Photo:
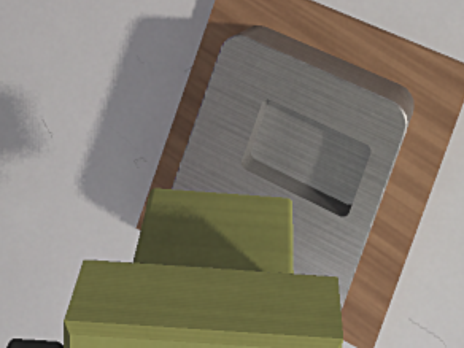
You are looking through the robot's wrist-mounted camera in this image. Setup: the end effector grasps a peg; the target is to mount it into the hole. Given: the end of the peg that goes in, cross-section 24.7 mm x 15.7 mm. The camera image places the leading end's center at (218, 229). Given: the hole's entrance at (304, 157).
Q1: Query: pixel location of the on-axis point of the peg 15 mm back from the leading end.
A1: (210, 303)
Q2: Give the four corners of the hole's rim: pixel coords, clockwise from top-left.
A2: (264, 97), (372, 147), (346, 219), (239, 166)
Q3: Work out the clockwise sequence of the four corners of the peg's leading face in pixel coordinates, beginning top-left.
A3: (149, 187), (293, 198), (284, 269), (146, 260)
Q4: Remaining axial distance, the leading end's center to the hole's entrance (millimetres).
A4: 33 mm
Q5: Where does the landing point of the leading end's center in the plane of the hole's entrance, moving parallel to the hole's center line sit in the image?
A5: (272, 165)
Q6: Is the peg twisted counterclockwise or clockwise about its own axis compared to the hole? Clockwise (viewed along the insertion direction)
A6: counterclockwise
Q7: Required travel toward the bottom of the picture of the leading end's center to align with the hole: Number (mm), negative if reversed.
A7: -2
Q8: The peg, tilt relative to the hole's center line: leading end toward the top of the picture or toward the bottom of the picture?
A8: up
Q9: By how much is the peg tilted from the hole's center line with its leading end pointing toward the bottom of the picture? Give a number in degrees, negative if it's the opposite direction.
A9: -20.3
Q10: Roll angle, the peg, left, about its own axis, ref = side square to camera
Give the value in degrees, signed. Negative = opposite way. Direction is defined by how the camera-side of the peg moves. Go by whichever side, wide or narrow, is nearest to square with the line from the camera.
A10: 1.3
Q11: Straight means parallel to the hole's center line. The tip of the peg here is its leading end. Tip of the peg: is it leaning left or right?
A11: Left.
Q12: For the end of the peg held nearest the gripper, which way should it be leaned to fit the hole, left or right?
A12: left
